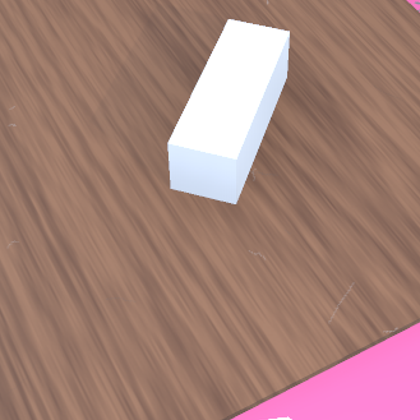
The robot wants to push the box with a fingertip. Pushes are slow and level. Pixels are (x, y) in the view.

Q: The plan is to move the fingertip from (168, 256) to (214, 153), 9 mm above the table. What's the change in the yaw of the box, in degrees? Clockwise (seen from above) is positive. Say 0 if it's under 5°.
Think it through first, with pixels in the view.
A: In the view, it goes mostly up.
The center of mass is at (232, 107).
The push's line passes through the center of mass.
Pushing up, through the center of mass, slides it with almost no turn.
Answer: 0
